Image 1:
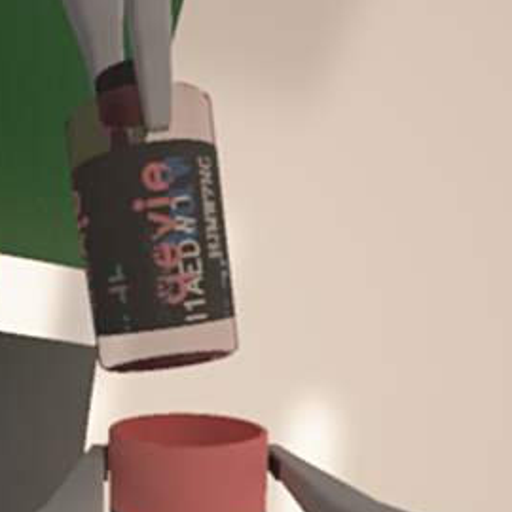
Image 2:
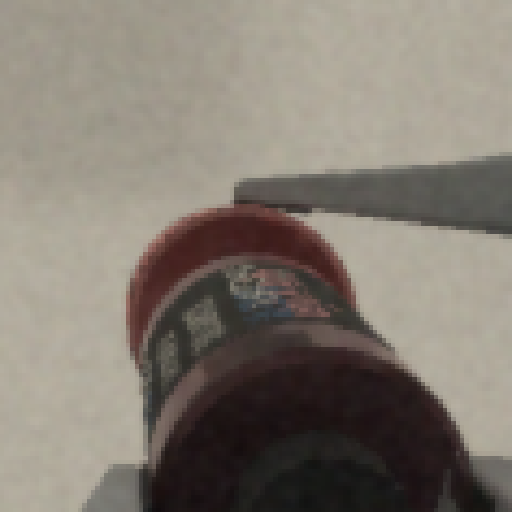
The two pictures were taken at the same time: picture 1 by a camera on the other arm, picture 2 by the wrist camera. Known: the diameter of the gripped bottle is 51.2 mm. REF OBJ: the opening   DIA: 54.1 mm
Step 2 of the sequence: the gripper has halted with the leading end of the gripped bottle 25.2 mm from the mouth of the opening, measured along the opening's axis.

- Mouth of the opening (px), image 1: [186, 427]
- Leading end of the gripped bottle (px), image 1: [168, 360]
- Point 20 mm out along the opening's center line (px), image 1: [186, 374]
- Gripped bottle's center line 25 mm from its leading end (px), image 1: [159, 292]
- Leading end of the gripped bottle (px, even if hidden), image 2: [250, 361]
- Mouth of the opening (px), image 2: [243, 322]
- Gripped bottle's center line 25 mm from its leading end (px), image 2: [264, 393]
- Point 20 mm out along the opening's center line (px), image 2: [252, 330]
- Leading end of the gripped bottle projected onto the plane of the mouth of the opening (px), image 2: [238, 348]
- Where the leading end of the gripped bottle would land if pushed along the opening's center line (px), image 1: [168, 427]
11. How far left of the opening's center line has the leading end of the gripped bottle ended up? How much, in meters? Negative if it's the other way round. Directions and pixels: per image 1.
0.0066
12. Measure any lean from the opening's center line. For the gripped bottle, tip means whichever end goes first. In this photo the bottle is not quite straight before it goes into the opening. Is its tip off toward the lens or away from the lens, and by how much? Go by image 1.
Away from the lens, 2°
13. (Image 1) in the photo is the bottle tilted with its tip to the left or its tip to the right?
right
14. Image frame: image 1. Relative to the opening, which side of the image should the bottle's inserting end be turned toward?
Left
